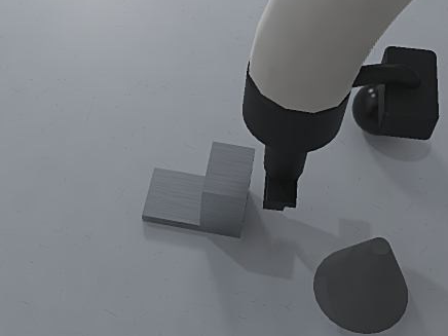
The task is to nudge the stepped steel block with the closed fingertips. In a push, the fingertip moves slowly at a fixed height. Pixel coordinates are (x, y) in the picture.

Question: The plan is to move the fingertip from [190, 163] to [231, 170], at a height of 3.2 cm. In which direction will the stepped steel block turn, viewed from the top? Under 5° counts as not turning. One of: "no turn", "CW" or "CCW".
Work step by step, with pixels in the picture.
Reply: In the picture, it goes mostly right.
The center of mass is at [217, 192].
The push's line passes above the center of mass.
Pushing right, above the center of mass, turns it clockwise.
Answer: CW
